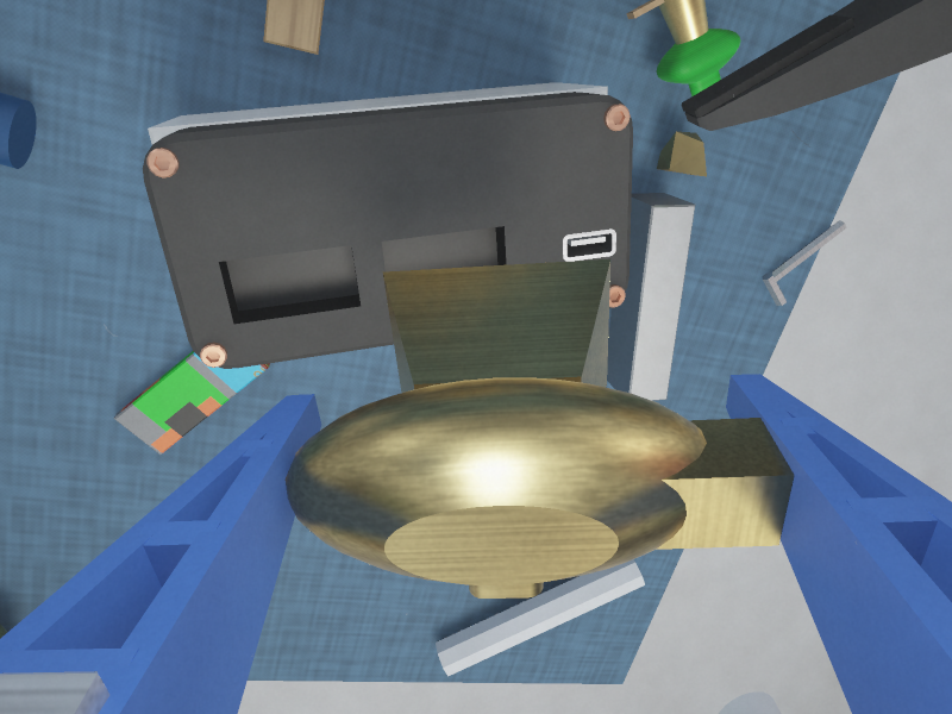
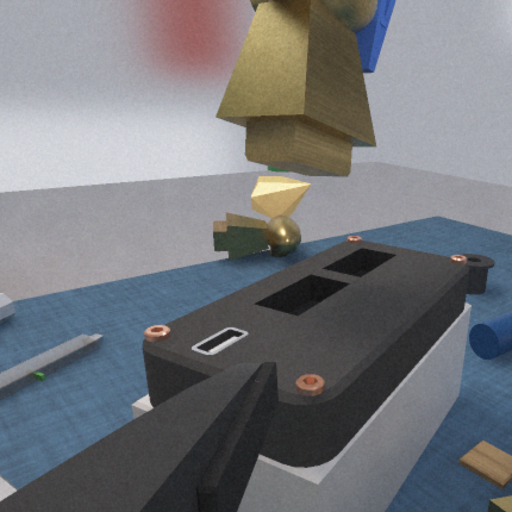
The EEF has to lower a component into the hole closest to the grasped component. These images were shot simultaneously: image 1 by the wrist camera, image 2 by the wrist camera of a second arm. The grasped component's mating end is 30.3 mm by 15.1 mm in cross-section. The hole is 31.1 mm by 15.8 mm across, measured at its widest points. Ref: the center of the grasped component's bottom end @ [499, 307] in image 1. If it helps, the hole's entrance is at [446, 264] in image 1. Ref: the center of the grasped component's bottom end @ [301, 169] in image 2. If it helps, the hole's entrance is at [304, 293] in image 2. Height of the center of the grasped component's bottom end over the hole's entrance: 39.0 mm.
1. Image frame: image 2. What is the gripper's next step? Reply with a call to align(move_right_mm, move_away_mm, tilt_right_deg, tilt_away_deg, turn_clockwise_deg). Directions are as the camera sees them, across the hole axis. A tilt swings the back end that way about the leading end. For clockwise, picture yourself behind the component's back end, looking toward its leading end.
align(1.0, 4.1, -4, -15, 1)
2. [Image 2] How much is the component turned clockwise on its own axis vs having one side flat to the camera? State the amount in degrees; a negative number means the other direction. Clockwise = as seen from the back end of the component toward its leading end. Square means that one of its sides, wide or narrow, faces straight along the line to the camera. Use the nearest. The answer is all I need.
33
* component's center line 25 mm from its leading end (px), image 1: [499, 373]
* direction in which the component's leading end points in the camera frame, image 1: [0.03, -0.51, 0.86]
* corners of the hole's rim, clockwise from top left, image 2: [253, 304], [310, 274], [350, 283], [297, 316]
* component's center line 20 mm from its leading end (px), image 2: [305, 94]
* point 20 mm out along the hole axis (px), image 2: [304, 231]
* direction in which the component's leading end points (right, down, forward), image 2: [-0.08, 0.99, 0.13]
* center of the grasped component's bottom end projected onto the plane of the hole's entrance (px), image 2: [301, 298]
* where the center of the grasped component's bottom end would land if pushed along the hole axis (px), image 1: [461, 257]
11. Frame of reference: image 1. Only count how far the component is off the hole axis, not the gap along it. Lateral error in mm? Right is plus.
3.9 mm
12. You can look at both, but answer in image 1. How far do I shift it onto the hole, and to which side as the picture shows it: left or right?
3.9 mm to the left
